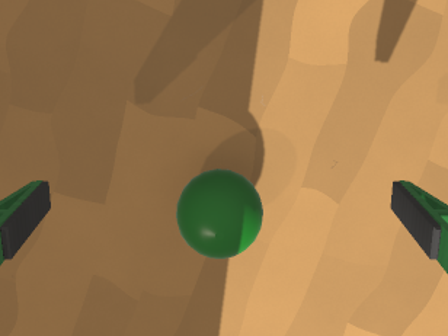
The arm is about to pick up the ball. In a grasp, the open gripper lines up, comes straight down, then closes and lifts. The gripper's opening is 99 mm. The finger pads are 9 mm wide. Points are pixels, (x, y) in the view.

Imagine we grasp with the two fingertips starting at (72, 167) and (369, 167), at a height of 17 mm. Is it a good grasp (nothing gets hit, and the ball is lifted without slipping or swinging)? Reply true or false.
false
